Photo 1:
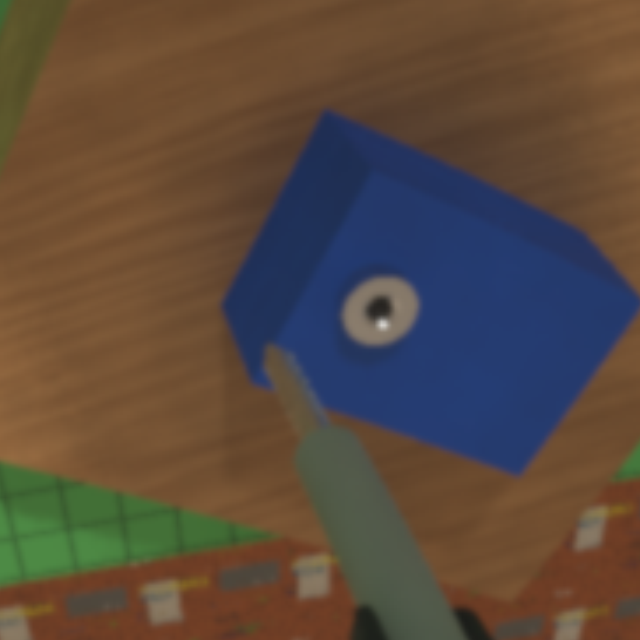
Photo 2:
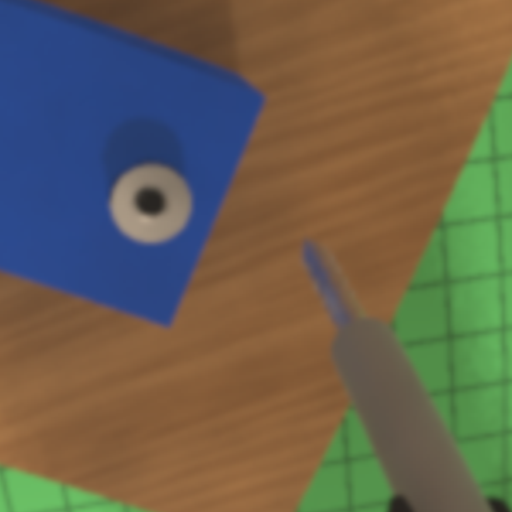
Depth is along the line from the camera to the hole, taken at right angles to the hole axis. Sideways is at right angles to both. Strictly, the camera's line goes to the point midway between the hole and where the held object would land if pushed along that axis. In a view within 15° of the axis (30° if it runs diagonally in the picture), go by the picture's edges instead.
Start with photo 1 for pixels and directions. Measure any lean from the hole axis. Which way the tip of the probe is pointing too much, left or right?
It points too much to the left.
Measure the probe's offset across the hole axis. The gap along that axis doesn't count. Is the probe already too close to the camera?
Yes
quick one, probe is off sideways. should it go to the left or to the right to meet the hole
to the right
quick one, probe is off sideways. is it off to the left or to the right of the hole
to the left
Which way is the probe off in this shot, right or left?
It's off to the left.
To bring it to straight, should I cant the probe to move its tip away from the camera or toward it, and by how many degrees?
Tip toward the camera, 8°
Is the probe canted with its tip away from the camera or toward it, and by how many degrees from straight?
Tip away from the camera, 8°
